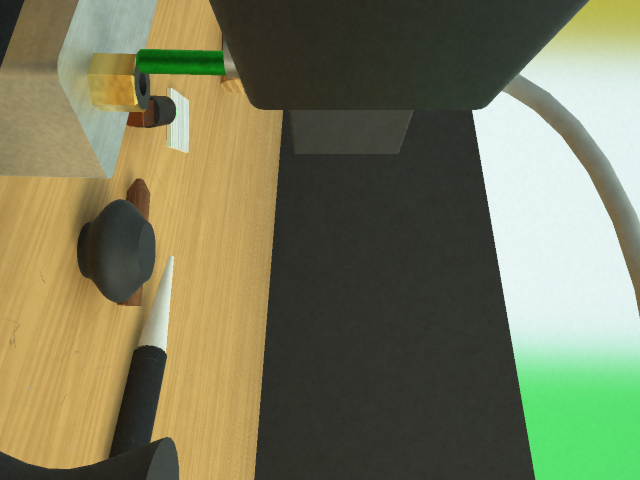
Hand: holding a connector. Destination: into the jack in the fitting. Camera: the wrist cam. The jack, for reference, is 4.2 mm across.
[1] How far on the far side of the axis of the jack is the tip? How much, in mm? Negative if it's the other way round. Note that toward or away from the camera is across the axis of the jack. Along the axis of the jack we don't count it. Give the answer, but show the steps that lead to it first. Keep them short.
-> Tip at (138, 61), jack at (142, 83)
Gap along the axis ≈ 1.0 mm
Pushed straight in, it lands at (132, 61)
Its miss has a component of 9.0 px toward the camera
Scale that way ≈ 1.78 px/mm
Offset = 9.0 / 1.78 = 5.1 mm
=> -5.1
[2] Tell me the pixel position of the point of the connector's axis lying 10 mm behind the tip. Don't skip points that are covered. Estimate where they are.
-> (197, 62)
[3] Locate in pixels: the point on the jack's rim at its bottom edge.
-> (143, 96)
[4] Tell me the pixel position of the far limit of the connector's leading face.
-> (140, 61)
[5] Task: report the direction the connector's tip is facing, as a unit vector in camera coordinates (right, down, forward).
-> [-1.00, -0.02, 0.00]
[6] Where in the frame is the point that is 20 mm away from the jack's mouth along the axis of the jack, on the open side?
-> (254, 86)
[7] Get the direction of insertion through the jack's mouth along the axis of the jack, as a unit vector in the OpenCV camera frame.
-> [-1.00, -0.02, 0.00]
